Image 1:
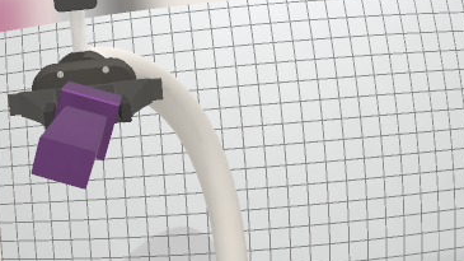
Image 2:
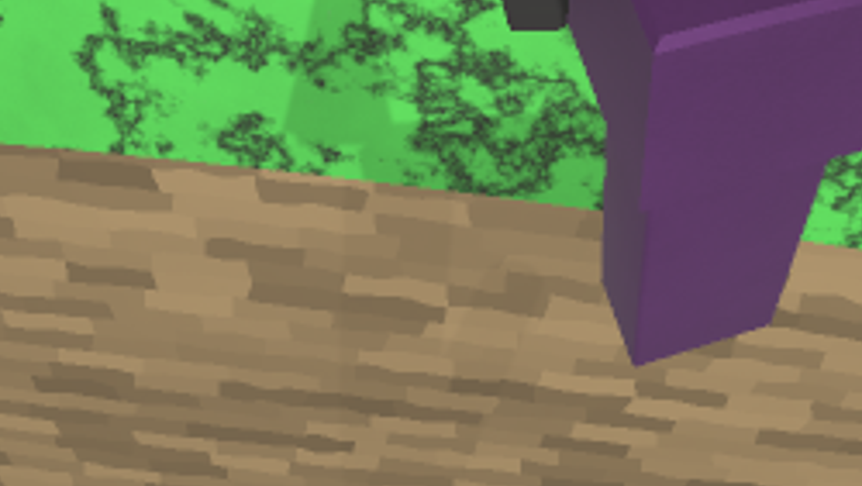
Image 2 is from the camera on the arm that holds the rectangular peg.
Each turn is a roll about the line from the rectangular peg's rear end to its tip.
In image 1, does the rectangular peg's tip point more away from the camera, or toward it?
Toward

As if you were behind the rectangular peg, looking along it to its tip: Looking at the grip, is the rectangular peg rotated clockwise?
No

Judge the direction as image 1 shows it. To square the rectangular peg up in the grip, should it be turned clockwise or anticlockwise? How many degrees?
21 degrees anticlockwise

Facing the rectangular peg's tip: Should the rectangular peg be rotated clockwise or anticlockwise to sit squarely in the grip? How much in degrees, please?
21 degrees anticlockwise

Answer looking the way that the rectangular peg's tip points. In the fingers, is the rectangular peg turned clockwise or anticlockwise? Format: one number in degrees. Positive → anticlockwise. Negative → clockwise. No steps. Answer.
21
